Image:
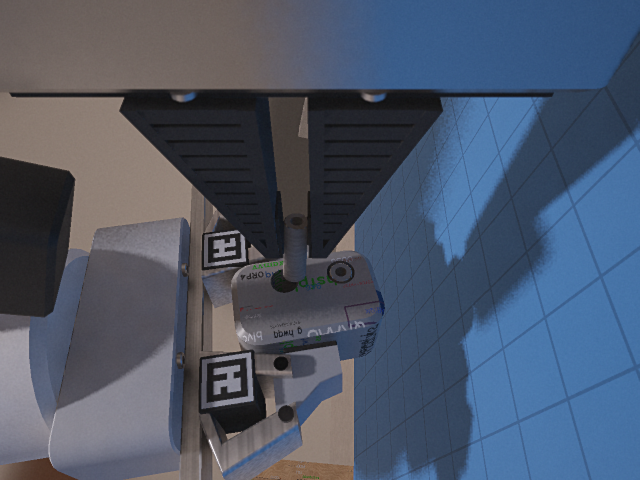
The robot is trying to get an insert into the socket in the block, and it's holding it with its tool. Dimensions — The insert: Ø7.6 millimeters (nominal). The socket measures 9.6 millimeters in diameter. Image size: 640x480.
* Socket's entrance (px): (284, 280)
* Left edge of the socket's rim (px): (270, 281)
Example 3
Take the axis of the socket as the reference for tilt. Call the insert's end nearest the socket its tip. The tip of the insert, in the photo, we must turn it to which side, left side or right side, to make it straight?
right
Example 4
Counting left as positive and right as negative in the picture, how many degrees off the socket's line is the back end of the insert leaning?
-3°
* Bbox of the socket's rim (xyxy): [270, 269, 298, 292]
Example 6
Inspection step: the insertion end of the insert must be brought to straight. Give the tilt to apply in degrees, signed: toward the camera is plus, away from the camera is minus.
-7°
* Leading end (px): (294, 273)
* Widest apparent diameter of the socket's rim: 28 px
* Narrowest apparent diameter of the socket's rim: 24 px
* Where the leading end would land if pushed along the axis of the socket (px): (294, 276)
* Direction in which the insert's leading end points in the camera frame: [-0.07, 0.71, 0.70]
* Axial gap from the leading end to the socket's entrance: 1.7 mm
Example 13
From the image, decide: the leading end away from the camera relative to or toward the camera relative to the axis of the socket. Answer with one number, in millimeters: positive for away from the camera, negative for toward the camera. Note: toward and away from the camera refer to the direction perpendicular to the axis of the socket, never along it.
1.6
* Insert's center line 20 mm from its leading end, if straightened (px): (293, 235)
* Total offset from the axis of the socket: 3.7 mm
